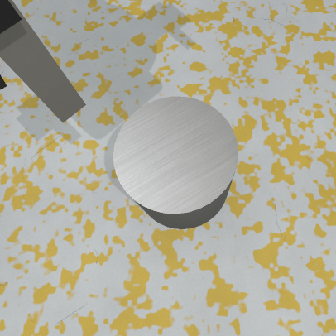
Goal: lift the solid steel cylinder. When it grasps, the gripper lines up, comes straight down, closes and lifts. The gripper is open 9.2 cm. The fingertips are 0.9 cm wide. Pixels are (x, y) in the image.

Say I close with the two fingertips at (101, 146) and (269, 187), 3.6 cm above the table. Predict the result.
It's held firmly, and lifts cleanly.
